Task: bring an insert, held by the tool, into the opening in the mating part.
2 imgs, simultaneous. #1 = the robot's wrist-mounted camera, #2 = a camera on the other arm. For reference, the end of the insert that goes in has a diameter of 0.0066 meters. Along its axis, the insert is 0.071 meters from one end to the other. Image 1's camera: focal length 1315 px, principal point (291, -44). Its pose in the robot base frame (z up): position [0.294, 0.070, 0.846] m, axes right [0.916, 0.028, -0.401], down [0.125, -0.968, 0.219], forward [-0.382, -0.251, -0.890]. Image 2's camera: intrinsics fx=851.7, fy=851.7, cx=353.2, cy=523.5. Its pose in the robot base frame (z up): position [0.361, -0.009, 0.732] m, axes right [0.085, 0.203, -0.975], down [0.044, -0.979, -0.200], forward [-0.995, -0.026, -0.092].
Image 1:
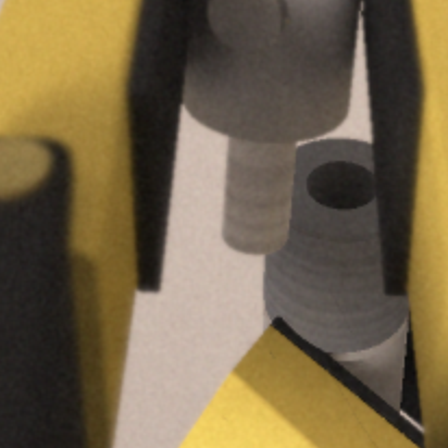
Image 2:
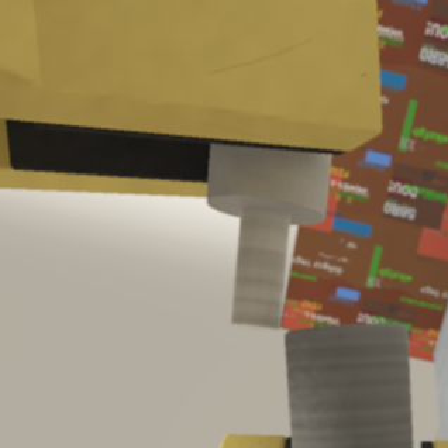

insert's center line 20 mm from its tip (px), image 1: (269, 53)
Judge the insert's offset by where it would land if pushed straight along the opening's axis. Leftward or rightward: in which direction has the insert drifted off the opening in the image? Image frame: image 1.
Leftward
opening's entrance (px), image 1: (342, 184)
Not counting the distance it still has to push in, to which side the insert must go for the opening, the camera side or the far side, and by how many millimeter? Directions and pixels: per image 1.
To the far side, 9.2 mm.
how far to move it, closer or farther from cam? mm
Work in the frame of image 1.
farther, 9.2 mm
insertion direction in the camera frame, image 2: [0.06, 0.99, 0.16]
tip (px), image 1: (254, 236)
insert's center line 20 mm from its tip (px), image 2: (269, 172)
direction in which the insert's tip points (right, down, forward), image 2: [-0.11, 0.98, 0.14]
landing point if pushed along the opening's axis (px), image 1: (254, 244)
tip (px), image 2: (255, 327)
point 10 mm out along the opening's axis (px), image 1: (346, 108)
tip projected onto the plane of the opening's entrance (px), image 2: (256, 336)
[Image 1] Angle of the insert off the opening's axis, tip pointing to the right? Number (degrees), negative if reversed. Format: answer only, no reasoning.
-3
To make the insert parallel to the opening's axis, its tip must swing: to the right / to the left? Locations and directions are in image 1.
right
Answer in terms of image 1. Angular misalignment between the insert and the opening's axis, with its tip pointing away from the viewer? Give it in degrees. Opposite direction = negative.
-9
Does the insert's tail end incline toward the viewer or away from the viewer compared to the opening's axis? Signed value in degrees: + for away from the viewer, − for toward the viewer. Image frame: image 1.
9
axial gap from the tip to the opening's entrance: 1.1 mm
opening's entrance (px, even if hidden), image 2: (345, 329)
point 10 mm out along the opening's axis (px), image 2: (341, 249)
